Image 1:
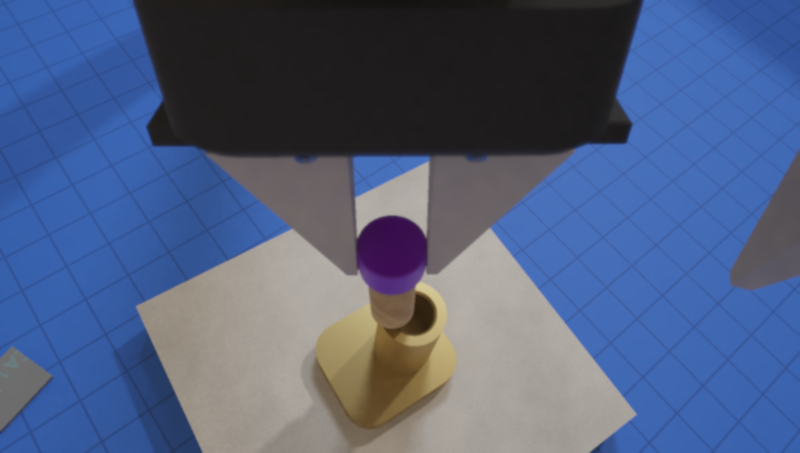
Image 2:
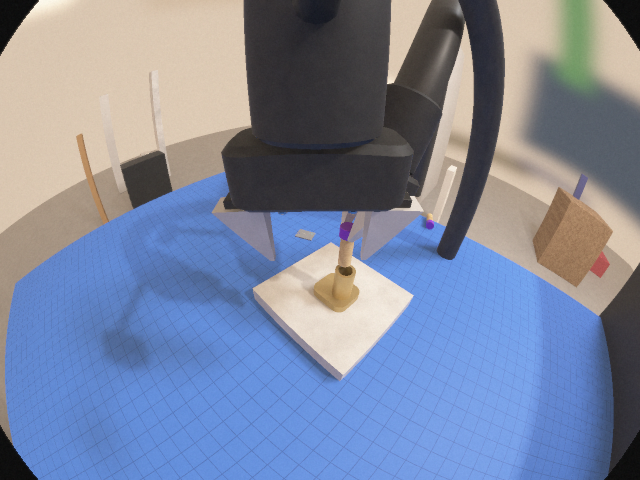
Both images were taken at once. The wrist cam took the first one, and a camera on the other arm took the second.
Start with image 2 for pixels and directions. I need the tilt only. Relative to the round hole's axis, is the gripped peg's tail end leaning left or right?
left
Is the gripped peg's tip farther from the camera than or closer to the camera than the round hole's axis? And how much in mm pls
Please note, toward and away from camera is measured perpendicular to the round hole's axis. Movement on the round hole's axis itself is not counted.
farther, 7.1 mm
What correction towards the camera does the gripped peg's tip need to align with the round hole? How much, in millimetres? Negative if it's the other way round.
7.1
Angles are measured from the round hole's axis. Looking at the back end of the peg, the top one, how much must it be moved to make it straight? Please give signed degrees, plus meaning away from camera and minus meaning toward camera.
-4°
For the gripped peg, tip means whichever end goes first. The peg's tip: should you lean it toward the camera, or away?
away
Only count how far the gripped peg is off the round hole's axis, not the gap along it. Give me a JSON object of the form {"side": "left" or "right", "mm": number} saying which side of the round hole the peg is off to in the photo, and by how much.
{"side": "left", "mm": 3.1}
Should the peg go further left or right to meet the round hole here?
right
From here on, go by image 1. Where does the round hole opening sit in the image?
[413, 312]
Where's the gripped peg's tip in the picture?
[392, 308]
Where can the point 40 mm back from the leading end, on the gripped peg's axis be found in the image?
[392, 259]
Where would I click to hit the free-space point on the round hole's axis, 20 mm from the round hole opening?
[420, 291]
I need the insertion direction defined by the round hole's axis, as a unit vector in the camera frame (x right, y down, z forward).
[-0.09, 0.47, 0.88]
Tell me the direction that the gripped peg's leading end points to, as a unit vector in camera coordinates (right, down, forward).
[-0.01, 0.48, 0.88]
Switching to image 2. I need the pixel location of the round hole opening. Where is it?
[345, 270]
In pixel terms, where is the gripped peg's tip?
[344, 263]
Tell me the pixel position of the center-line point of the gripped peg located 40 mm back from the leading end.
[348, 233]
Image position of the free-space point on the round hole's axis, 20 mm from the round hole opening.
[348, 257]
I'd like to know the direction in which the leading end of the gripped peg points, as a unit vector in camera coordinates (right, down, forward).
[-0.05, 0.84, 0.54]
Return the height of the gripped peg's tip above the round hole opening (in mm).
3.2 mm
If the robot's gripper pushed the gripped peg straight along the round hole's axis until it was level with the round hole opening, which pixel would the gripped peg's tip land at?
[343, 265]
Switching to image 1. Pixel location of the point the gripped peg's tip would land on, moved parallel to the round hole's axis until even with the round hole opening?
[391, 311]
